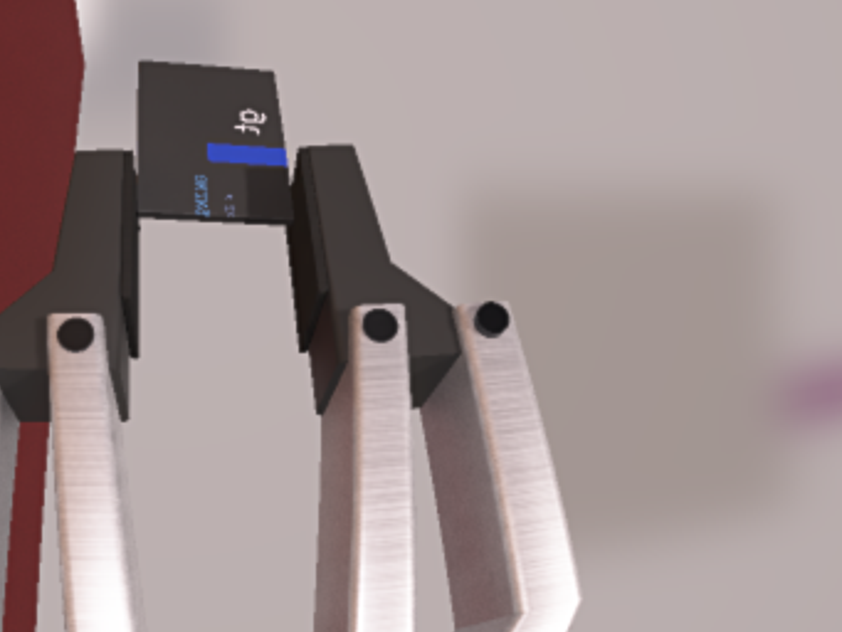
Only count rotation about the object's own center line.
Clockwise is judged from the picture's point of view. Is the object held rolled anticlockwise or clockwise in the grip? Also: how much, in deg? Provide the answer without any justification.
8° clockwise
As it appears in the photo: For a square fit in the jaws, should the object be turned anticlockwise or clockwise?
anticlockwise
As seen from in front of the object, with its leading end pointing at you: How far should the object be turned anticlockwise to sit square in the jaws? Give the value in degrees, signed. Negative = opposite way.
-8
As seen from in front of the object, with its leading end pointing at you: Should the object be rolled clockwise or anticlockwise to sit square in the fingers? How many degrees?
8° clockwise
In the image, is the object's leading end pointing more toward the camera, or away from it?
away
